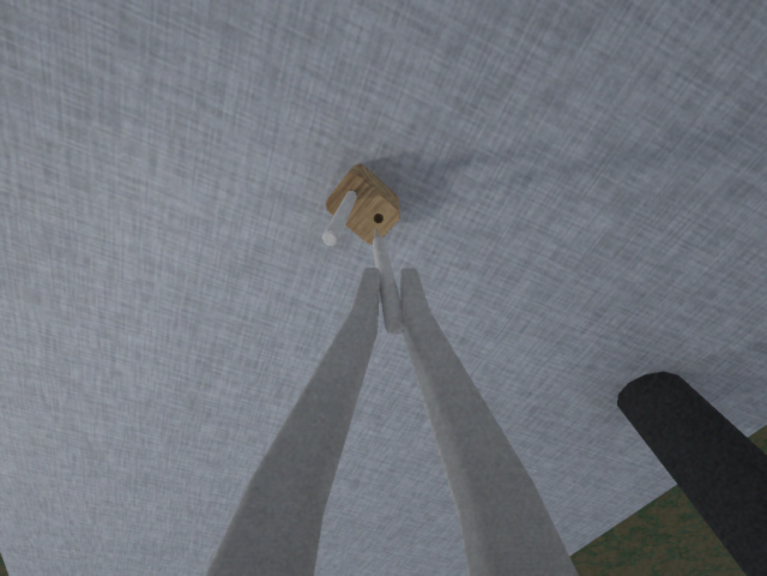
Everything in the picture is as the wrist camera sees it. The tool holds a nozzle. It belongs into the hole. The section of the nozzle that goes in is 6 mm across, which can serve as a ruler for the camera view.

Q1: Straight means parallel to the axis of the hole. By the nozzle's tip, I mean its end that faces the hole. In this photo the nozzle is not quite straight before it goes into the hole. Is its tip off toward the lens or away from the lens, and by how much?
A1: Away from the lens, 3°

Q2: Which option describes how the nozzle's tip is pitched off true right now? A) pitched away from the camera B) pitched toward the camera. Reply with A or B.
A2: A

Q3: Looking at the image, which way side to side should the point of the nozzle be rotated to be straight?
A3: Right
